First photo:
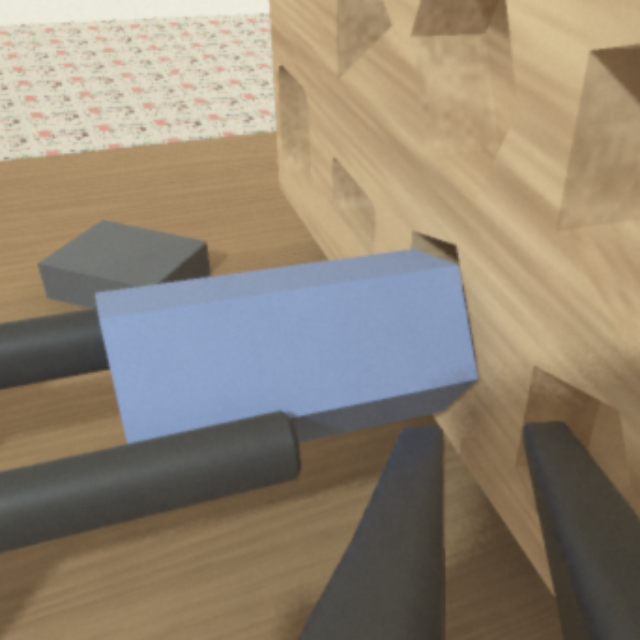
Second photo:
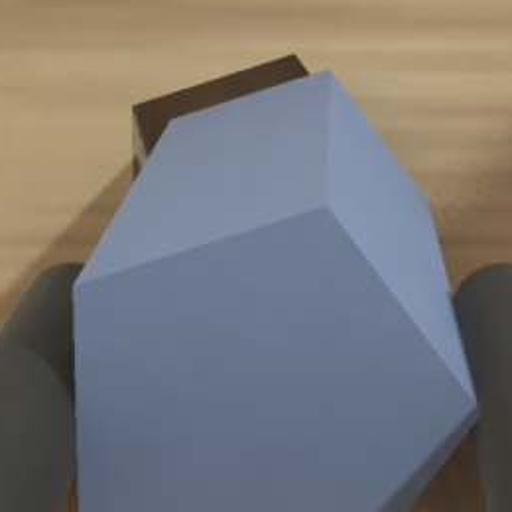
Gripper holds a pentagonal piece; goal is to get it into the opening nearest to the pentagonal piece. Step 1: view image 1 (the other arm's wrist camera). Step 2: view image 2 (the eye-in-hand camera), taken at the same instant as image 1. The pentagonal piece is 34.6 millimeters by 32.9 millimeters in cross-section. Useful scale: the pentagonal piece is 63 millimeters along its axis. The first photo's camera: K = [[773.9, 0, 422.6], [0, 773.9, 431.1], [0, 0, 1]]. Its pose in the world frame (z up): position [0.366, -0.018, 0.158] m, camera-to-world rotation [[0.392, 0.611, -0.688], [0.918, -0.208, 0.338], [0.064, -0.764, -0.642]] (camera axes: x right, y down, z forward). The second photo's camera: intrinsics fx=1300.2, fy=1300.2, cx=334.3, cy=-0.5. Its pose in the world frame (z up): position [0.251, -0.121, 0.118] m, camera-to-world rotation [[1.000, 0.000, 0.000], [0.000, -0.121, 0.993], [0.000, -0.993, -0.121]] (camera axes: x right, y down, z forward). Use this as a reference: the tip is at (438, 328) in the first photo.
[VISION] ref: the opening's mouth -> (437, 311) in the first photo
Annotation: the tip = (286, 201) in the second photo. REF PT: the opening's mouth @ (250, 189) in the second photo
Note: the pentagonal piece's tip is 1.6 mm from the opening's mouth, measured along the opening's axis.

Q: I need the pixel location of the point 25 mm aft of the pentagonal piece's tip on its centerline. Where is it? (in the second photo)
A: (278, 263)
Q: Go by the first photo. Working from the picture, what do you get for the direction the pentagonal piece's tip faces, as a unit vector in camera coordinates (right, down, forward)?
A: [0.92, -0.21, 0.34]
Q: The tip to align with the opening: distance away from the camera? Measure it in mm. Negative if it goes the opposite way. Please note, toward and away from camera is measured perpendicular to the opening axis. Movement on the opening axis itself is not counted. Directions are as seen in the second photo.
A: -0.2
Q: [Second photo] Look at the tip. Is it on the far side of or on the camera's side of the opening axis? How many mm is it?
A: 0.2 mm to the far side
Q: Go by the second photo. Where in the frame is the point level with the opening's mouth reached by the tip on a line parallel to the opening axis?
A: (286, 197)
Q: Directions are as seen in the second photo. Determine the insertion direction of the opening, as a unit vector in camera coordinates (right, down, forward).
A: [0.00, -0.12, 0.99]
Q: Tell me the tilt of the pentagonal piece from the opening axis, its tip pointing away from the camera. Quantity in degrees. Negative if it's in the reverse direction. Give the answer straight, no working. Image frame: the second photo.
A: 0
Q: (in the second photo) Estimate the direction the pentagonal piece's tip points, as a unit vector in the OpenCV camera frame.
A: [0.00, -0.12, 0.99]
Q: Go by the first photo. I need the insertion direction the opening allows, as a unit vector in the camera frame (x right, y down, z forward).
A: [0.92, -0.21, 0.34]
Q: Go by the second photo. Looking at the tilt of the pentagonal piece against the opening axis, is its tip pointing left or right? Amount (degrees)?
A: 0°
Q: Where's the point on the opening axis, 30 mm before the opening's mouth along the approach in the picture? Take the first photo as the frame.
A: (296, 335)
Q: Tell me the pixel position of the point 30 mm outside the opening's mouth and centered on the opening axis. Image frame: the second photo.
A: (232, 263)
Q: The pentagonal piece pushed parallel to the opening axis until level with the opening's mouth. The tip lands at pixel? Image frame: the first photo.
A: (445, 327)
